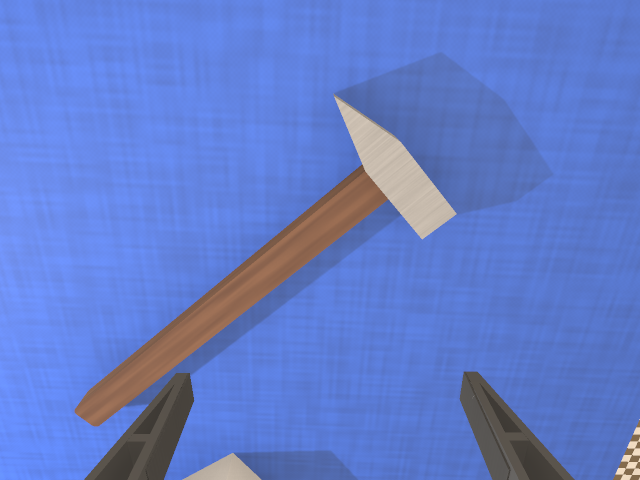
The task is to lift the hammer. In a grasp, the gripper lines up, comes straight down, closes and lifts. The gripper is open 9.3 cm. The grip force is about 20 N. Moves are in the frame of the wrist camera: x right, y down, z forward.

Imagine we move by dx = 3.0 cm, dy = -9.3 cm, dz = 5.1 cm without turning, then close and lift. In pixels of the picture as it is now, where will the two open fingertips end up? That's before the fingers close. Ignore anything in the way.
[288, 149] and [488, 146]

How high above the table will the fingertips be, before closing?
1.3 cm

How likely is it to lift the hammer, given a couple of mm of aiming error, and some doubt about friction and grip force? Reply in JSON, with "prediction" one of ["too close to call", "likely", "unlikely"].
{"prediction": "likely"}
